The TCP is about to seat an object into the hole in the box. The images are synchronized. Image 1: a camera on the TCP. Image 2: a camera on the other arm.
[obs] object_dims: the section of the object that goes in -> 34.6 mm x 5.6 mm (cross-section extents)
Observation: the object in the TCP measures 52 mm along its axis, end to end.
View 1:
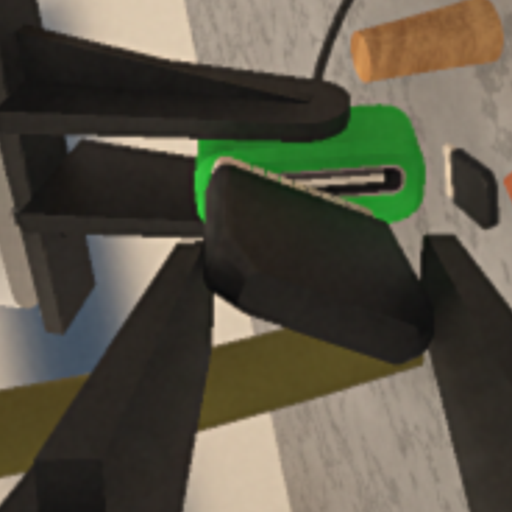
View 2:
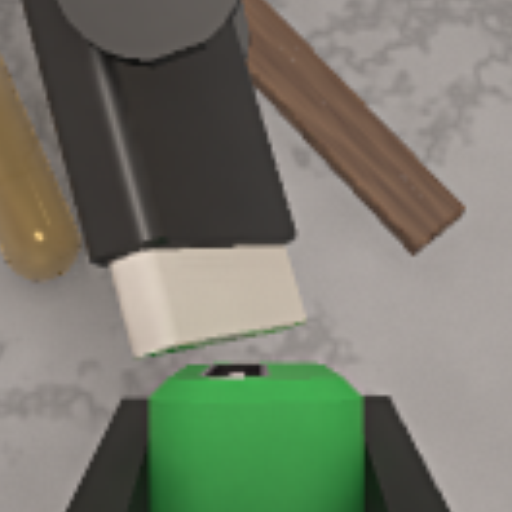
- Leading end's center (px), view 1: (293, 194)
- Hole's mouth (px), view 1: (318, 184)
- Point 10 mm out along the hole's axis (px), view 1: (322, 214)
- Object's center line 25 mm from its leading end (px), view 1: (307, 244)
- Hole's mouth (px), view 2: (236, 369)
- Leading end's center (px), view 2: (230, 339)
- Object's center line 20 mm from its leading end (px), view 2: (182, 170)
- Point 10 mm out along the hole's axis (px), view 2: (235, 283)
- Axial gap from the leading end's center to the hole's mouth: 3.6 mm
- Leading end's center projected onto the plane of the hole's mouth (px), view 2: (230, 371)
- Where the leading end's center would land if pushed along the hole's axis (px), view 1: (292, 184)
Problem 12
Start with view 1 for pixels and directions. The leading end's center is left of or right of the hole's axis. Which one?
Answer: Left
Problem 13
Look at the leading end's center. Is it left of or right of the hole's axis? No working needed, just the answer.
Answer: Left
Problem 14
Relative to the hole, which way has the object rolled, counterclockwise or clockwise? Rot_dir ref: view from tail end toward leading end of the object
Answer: Clockwise
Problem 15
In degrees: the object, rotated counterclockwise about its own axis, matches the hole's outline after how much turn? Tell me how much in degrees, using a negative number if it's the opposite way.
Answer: +27
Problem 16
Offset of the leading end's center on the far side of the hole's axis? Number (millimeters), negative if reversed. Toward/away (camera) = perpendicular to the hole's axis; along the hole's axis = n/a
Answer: -0.9
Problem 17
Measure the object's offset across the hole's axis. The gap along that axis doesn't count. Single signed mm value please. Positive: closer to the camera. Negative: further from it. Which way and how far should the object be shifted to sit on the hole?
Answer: -0.9
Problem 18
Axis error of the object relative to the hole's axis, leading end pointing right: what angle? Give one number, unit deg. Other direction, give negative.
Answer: -4
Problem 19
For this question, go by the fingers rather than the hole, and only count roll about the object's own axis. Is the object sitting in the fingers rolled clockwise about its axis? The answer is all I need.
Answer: Yes
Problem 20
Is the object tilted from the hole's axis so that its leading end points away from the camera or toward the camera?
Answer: Away
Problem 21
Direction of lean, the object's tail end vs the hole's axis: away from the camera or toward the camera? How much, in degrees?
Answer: 15° toward
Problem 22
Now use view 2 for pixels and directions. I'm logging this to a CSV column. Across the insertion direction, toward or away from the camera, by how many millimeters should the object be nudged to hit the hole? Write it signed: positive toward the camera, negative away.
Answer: -5.3
